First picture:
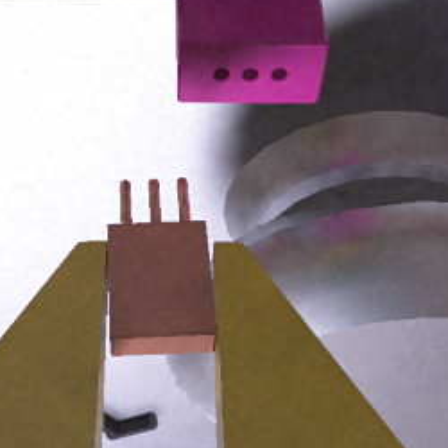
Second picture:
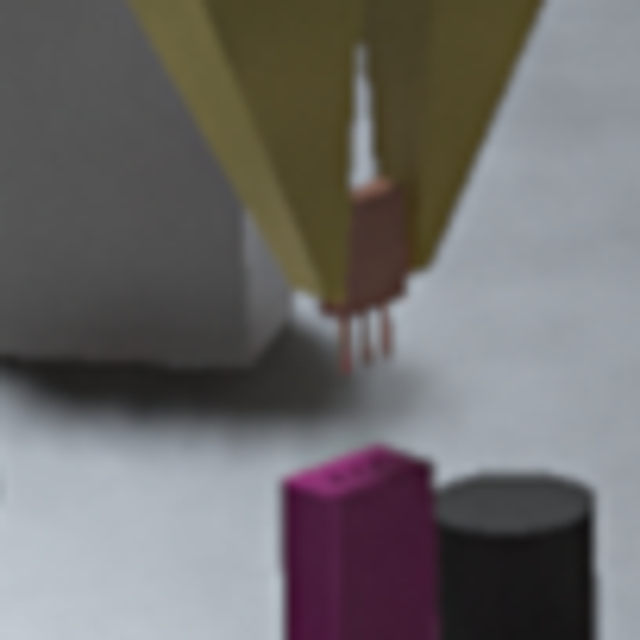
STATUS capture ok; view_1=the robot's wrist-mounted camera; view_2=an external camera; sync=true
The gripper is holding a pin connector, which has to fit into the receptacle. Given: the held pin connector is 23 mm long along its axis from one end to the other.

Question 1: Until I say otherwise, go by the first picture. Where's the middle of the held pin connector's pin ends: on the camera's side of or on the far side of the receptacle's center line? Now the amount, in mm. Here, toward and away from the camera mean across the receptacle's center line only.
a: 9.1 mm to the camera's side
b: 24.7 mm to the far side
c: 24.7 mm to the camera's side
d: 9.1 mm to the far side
d

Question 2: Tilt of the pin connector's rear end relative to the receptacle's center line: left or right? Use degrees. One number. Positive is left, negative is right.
-3
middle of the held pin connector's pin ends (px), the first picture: (153, 181)
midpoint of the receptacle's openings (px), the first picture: (250, 75)
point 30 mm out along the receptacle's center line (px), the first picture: (270, 288)
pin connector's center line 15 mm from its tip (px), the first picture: (159, 285)
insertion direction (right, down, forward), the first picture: [0.00, -0.78, 0.62]
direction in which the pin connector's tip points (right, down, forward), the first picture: [-0.04, -0.78, 0.62]
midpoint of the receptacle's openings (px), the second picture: (357, 469)
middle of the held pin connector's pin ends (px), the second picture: (367, 363)
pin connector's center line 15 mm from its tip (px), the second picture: (361, 250)
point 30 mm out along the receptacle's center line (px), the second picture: (351, 236)
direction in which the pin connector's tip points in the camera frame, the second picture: [0.01, 0.96, 0.29]
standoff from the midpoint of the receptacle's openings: 8.5 mm
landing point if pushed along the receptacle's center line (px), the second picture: (368, 427)
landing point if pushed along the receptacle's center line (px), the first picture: (153, 130)

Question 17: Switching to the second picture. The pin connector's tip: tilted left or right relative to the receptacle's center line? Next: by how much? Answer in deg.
right, 2 degrees

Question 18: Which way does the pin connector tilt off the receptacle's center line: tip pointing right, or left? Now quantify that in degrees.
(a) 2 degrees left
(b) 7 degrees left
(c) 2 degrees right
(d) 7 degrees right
c

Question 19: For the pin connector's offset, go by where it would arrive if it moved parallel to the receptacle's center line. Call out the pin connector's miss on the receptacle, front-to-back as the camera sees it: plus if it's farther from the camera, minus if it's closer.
+15.3 mm

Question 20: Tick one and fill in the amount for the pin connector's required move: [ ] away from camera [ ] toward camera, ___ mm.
Toward camera, 15.3 mm

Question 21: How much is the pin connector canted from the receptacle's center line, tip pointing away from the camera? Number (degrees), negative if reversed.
2

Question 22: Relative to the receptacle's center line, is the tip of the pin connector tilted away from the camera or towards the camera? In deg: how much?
away, 2 degrees
